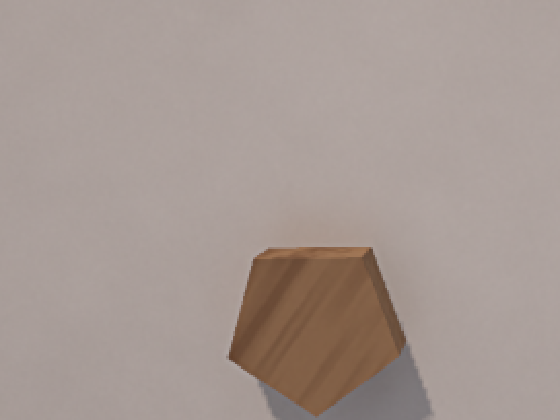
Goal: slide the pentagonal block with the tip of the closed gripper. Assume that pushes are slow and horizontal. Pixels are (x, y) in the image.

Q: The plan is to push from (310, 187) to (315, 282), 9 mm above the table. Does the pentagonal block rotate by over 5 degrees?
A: No.
